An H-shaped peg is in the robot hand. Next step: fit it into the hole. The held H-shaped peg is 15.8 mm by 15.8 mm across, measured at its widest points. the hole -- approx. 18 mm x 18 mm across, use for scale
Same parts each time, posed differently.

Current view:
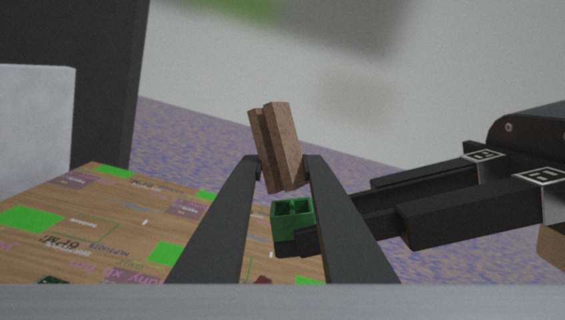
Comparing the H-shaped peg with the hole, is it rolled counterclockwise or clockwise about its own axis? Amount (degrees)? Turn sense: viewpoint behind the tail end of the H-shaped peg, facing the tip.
30.3° clockwise

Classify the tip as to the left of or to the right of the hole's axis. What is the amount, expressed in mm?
0.1 mm left

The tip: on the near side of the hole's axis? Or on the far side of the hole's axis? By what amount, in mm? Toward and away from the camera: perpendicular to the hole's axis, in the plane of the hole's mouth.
2.0 mm to the near side

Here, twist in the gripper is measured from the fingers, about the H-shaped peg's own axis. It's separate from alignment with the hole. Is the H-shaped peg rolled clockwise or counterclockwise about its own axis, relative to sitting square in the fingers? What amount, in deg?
33.3° clockwise

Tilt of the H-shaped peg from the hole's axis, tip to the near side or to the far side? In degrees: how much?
11.9° to the near side

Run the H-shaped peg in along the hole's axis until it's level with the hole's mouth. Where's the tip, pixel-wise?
(291, 207)

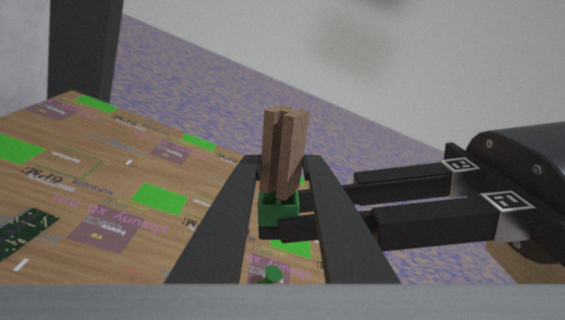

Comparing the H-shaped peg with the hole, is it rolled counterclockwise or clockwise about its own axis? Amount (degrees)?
30.6° clockwise

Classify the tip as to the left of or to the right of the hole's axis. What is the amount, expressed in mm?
0.6 mm right

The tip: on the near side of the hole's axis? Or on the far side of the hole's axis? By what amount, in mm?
6.0 mm to the near side

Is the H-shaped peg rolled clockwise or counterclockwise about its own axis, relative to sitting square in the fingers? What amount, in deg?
30.6° clockwise

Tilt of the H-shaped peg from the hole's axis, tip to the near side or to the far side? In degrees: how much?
0.1° to the far side

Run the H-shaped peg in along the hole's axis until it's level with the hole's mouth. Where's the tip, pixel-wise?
(279, 200)

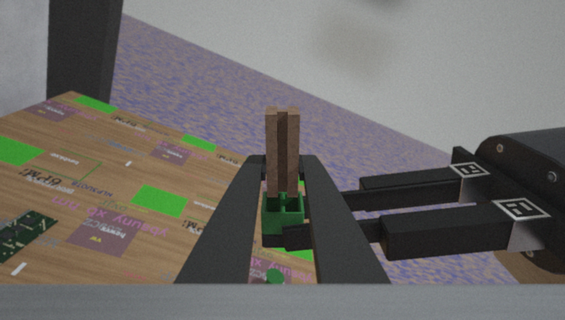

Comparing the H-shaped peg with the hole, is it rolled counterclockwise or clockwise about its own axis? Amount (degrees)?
0.0°

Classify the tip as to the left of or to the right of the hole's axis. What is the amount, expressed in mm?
0.0 mm

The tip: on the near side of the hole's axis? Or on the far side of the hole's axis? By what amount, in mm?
0.0 mm

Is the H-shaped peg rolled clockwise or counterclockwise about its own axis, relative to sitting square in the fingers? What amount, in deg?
0.0°

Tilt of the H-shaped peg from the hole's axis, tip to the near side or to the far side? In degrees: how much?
0.0°

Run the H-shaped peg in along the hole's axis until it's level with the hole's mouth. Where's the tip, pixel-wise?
(282, 201)

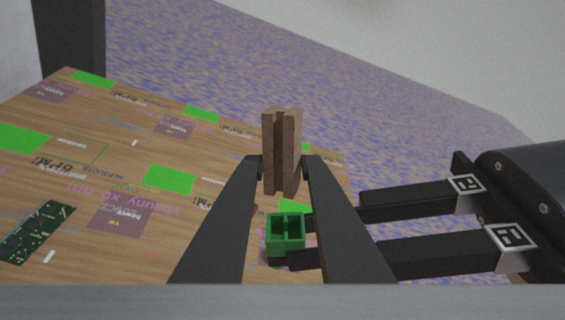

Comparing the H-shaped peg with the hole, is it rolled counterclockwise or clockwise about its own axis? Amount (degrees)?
17.3° clockwise

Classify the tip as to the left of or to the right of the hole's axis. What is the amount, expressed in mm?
0.2 mm left

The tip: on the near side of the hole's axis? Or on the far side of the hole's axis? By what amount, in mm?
2.3 mm to the far side

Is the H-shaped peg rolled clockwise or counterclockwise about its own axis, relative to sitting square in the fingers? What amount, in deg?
17.3° clockwise

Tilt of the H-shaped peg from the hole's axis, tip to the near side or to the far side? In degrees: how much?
9.8° to the near side

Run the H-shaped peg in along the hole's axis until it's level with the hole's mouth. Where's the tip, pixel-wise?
(284, 223)

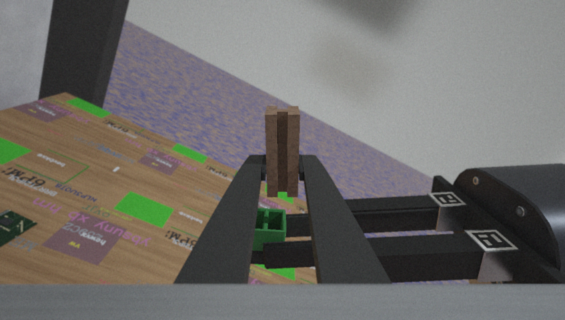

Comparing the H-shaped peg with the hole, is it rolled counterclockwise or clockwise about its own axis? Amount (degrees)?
0.0°

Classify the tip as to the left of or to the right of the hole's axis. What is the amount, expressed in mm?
7.9 mm right

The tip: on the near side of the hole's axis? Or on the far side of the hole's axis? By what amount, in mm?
0.3 mm to the far side

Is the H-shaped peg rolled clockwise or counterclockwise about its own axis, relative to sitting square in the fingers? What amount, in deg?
0.0°

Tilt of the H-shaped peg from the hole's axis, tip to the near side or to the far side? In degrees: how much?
3.2° to the far side

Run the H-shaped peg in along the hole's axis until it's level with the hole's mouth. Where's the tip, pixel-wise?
(279, 219)

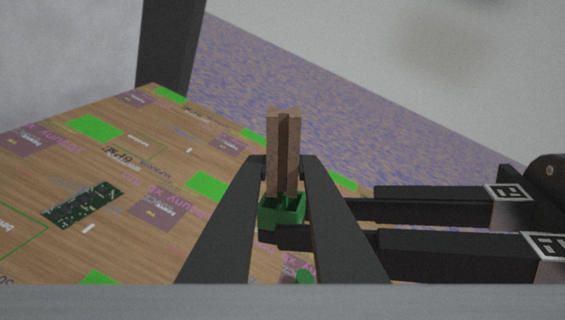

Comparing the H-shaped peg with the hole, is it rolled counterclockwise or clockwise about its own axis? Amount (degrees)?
14.3° counterclockwise

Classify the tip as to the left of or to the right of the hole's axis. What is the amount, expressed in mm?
0.2 mm left

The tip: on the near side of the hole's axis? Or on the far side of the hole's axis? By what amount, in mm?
1.7 mm to the far side

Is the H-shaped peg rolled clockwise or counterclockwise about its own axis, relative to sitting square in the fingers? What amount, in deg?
0.0°

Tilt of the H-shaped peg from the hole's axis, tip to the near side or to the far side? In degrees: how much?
2.7° to the far side

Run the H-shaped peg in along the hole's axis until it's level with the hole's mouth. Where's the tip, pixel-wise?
(281, 197)

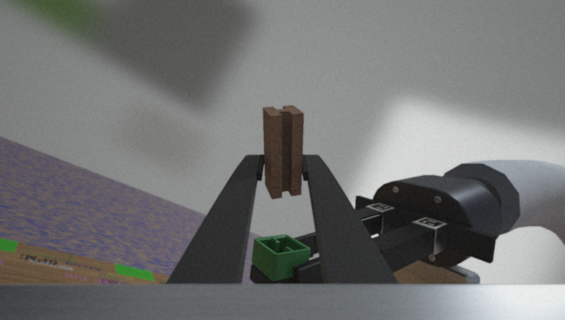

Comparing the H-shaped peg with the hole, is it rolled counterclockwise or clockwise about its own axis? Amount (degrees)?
17.9° clockwise

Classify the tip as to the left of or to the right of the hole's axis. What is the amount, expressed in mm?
3.2 mm left

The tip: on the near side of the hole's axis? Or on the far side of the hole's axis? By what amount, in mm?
3.7 mm to the far side

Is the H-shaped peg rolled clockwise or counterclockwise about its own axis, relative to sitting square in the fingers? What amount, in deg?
15.9° counterclockwise

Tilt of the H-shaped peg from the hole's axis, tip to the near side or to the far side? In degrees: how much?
20.7° to the far side

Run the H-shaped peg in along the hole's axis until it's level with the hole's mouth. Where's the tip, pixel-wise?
(276, 240)

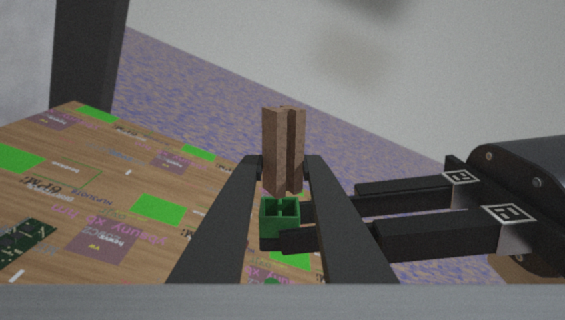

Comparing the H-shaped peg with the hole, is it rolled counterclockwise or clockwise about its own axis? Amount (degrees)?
29.4° counterclockwise

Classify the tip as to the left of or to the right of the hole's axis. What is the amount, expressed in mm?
1.4 mm right

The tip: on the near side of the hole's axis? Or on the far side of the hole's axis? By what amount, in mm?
5.0 mm to the near side

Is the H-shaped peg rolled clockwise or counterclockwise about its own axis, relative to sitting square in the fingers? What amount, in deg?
29.4° counterclockwise

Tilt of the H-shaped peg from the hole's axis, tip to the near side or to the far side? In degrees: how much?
2.6° to the near side

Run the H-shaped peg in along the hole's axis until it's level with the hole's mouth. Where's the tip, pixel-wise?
(282, 211)
